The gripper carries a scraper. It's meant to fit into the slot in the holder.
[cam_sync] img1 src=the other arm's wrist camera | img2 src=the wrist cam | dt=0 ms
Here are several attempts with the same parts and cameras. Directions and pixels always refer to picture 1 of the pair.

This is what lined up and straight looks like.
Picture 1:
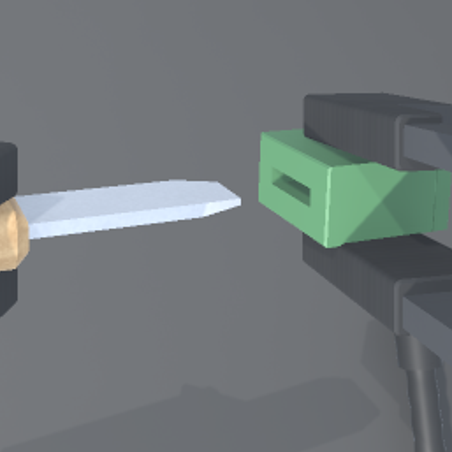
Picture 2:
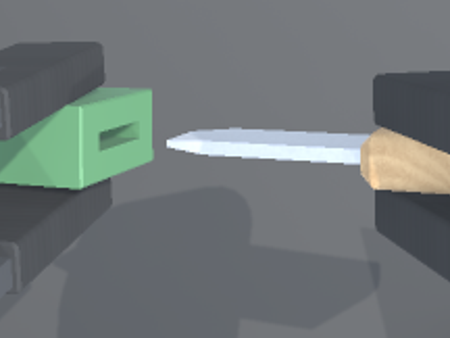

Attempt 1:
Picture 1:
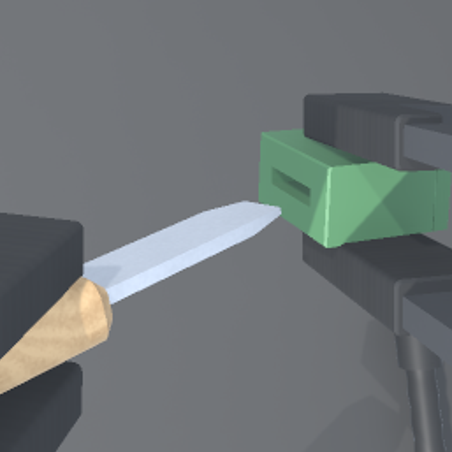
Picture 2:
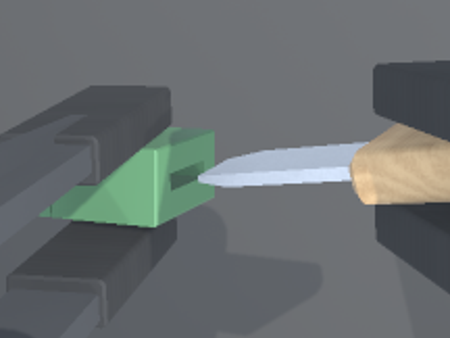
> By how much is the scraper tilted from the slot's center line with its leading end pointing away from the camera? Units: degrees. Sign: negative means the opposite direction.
+10
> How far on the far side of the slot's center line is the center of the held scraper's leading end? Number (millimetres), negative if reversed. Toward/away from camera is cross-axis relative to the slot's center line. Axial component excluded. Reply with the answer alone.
-2.4
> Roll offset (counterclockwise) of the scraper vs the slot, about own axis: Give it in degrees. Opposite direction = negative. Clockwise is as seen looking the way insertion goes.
+9
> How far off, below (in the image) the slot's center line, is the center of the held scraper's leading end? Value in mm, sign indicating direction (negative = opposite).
+3.2
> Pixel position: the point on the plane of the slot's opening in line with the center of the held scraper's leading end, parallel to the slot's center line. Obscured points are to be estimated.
(298, 202)
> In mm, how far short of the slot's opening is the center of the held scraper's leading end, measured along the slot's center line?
7.5 mm

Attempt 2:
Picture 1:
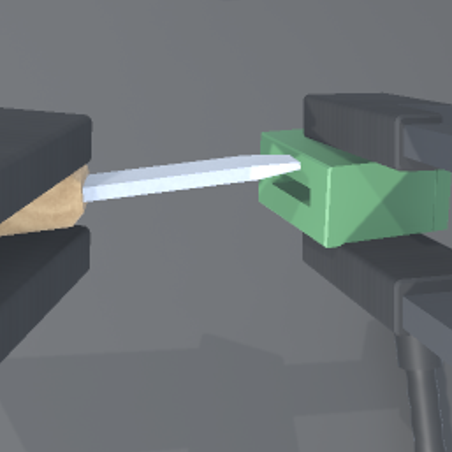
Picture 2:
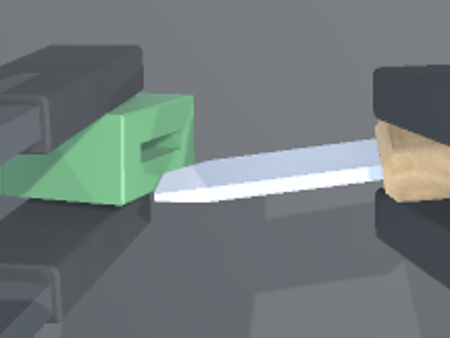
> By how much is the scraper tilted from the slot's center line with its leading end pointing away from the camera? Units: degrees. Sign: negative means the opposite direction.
-19
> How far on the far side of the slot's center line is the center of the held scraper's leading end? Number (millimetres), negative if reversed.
-5.8
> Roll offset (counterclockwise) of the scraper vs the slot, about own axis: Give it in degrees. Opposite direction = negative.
+9
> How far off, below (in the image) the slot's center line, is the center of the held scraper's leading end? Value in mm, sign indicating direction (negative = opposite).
-4.3
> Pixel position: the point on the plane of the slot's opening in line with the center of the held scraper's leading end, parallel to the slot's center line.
(302, 160)
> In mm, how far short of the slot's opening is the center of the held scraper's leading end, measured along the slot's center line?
1.7 mm

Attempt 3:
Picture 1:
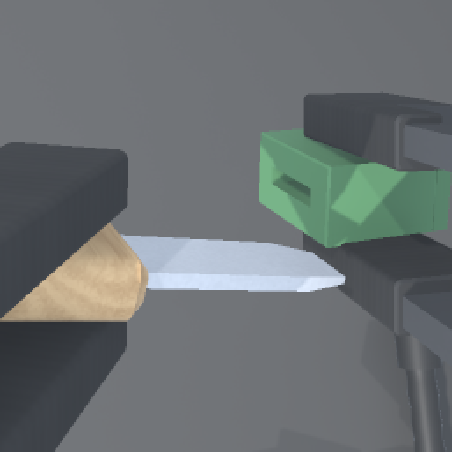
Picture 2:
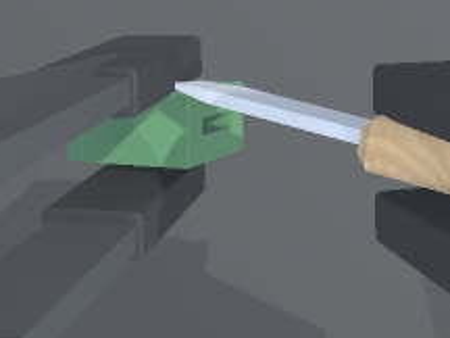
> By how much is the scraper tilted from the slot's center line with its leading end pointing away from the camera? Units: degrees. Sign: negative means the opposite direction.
+7
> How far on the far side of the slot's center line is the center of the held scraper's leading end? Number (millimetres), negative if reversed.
-11.4
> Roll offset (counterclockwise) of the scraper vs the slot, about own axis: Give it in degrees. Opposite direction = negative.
-2
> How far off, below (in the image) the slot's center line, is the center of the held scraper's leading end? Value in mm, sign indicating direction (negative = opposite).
+14.6
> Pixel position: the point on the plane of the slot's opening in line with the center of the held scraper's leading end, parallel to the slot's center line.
(336, 266)
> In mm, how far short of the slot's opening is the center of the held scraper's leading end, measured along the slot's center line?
1.7 mm
